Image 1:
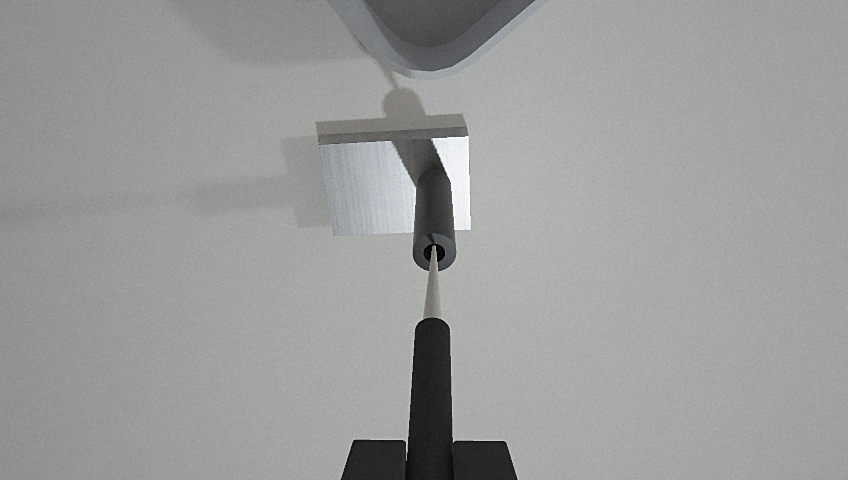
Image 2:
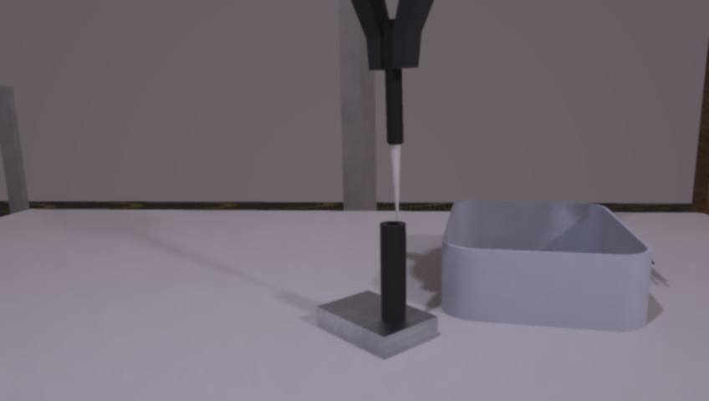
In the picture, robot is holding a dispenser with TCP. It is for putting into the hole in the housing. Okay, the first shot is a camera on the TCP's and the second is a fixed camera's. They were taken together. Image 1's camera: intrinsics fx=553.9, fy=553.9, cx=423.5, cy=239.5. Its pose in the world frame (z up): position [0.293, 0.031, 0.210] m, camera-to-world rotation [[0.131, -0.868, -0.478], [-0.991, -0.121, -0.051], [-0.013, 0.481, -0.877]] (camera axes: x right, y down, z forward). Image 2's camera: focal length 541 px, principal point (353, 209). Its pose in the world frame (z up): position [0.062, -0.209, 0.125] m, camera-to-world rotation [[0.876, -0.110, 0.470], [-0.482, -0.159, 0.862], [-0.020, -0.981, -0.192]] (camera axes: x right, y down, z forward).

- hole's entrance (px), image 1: (434, 253)
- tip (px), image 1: (434, 246)
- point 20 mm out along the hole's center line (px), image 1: (434, 289)
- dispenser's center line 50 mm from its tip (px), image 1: (431, 361)
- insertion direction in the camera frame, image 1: [0.01, -0.48, 0.88]
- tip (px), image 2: (397, 219)
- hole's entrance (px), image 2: (392, 223)
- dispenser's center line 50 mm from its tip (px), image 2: (394, 121)
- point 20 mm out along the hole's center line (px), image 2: (392, 185)
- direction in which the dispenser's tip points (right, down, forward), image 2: [0.04, 0.98, 0.19]
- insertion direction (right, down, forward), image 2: [0.02, 0.98, 0.19]
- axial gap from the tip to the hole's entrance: 1.6 mm
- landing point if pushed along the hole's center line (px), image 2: (397, 222)
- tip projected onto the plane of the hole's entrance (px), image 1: (434, 244)
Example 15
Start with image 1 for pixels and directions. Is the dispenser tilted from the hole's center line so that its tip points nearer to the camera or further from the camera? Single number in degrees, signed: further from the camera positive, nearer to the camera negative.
-1
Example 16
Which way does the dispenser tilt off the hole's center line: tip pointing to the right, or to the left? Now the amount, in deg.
right, 1°
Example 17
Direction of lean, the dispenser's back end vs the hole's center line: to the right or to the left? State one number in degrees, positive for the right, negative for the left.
-1
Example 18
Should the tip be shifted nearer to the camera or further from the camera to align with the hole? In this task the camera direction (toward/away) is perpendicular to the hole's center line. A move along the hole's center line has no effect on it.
further
